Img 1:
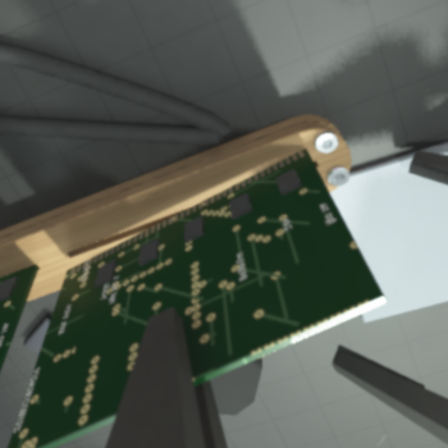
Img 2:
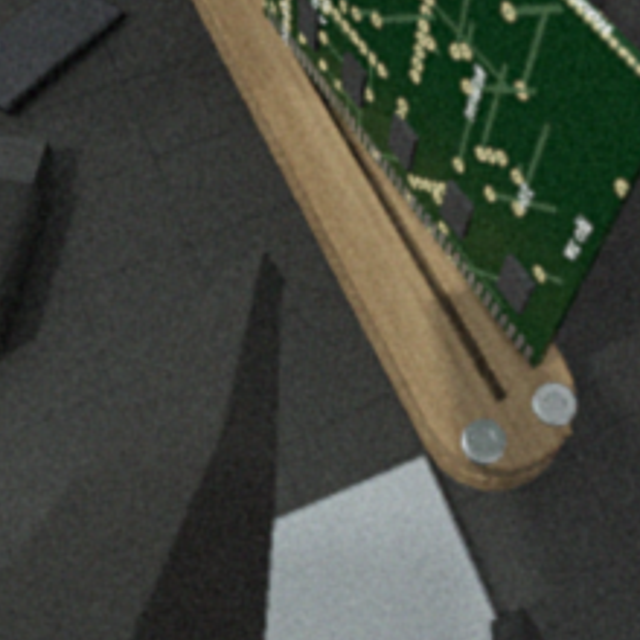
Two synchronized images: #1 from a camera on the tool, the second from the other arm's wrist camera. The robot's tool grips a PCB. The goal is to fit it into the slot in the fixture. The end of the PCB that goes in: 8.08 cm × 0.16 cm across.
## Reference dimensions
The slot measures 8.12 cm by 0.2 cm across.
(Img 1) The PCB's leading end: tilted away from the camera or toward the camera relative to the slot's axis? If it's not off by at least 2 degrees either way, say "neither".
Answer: Away

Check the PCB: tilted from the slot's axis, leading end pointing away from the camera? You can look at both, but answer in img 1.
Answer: Yes

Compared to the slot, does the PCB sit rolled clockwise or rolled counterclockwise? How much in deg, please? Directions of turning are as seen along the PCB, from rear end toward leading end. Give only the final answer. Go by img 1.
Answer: Counterclockwise, 7 degrees

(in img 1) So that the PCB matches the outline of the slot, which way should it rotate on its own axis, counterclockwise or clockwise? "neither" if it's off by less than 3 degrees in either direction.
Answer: Clockwise

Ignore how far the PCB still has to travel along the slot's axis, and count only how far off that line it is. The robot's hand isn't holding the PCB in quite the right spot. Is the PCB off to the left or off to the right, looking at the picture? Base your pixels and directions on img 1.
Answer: It's off to the left.

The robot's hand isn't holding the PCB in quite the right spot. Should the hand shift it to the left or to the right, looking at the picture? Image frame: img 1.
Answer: It should shift it to the right.

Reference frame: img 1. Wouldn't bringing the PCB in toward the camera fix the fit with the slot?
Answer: No
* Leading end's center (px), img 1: [182, 213]
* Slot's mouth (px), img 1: [187, 211]
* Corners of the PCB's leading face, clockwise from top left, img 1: [72, 267], [300, 150], [302, 155], [75, 271]
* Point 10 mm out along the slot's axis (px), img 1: [187, 231]
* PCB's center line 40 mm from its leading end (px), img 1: [181, 303]
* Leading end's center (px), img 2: [386, 170]
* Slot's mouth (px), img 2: [379, 188]
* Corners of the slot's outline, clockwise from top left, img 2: [282, 33], [292, 29], [503, 388], [491, 394]
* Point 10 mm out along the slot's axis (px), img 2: [379, 154]
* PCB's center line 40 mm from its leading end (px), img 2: [411, 1]
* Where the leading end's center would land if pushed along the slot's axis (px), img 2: [386, 180]
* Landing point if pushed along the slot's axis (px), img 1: [182, 207]

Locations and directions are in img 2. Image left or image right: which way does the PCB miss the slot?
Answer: Image right
